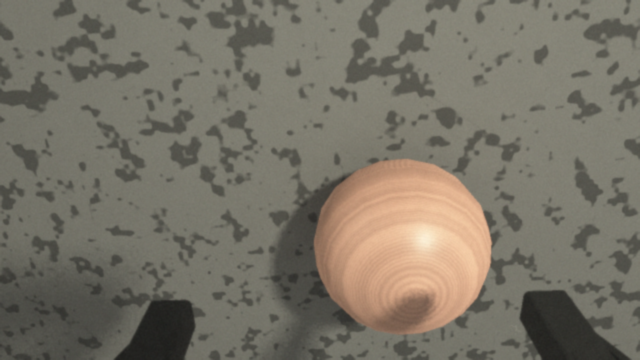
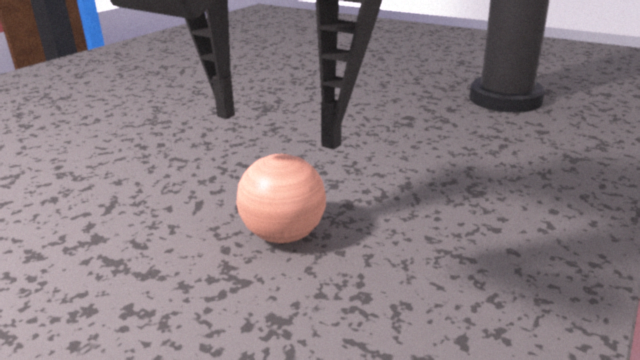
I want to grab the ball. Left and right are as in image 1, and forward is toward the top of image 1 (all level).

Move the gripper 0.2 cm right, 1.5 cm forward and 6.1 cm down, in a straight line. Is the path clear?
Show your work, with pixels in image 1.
Path of the gripper's tip: (356, 309) to (352, 155)
Height above the table: 10.6 cm to 4.5 cm
Nothing is in the way.
Answer: Yes

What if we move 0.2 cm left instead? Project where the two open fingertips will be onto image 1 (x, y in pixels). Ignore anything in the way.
(185, 313) and (511, 305)

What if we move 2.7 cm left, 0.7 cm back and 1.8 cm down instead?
(115, 288) and (391, 281)

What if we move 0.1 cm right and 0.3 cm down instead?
(200, 305) and (519, 297)

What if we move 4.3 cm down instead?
(227, 224) and (469, 217)

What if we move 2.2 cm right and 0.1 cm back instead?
(287, 317) and (615, 309)
